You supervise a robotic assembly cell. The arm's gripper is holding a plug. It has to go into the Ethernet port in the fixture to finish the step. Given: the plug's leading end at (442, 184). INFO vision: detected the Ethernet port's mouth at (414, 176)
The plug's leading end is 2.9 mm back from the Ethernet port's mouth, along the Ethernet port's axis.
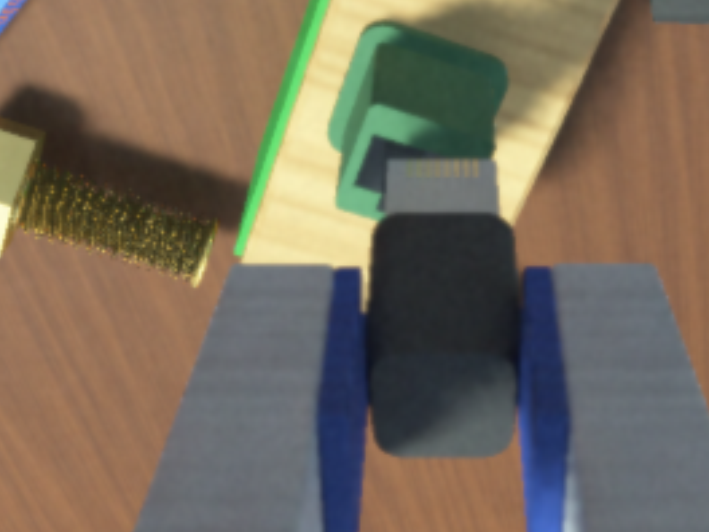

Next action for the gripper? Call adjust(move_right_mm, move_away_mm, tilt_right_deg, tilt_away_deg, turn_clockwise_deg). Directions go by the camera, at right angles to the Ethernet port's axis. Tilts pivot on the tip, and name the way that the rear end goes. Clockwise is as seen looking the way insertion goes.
adjust(-3.1, 0.7, 0, -2, 20)
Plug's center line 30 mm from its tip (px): (443, 365)
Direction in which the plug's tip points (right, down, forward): [0.00, -0.56, 0.83]
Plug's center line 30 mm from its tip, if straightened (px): (442, 355)
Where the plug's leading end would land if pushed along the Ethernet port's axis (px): (442, 170)
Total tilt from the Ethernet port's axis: 2 degrees
